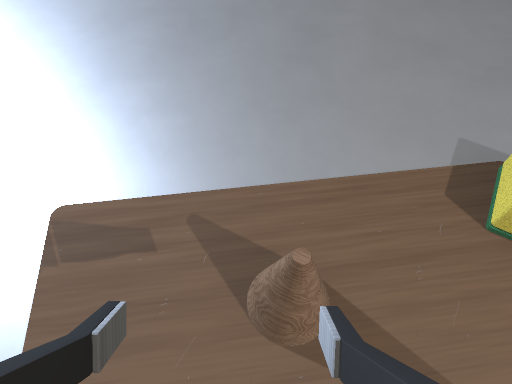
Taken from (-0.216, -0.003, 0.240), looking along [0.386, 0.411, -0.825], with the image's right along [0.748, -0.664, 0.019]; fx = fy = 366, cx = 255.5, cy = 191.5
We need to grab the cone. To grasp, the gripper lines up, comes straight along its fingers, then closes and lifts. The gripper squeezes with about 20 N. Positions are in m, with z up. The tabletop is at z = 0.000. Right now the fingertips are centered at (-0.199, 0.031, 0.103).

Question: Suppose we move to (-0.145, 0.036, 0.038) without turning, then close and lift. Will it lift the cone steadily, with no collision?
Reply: Yes.

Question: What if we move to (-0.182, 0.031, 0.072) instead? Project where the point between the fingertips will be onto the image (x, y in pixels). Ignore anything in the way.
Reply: (255, 314)

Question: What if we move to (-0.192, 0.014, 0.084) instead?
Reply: (267, 354)
